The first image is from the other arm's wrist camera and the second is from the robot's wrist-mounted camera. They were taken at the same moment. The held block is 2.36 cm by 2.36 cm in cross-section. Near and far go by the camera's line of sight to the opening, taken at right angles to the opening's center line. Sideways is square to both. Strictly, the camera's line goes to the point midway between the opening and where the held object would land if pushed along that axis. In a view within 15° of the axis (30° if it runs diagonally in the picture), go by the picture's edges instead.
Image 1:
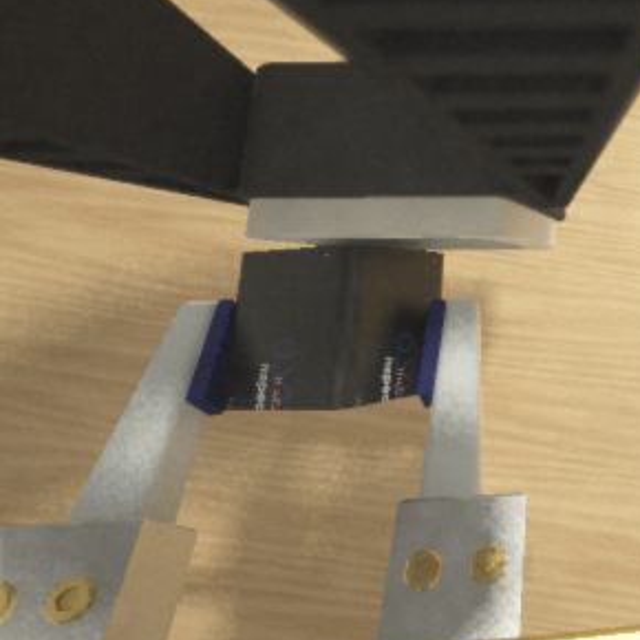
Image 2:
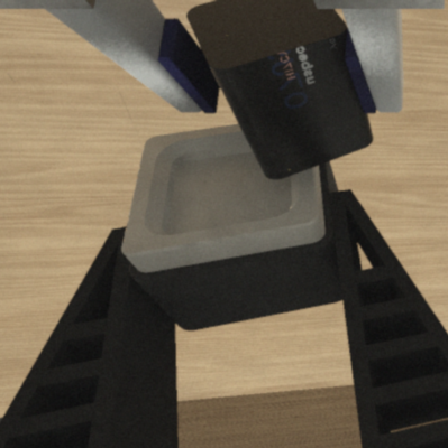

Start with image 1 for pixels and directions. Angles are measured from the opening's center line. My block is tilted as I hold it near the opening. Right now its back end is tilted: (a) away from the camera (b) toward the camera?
b
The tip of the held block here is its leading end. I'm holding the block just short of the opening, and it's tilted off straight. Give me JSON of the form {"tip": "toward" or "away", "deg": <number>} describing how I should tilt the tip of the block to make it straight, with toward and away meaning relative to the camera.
{"tip": "toward", "deg": 2}
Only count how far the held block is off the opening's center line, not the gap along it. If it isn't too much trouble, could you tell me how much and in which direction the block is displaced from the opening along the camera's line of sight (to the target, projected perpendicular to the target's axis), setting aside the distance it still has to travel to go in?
16.1 mm away from the camera
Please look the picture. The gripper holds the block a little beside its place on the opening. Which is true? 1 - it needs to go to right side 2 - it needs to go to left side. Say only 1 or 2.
1
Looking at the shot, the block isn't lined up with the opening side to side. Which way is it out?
Left
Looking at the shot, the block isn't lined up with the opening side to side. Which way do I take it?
Right
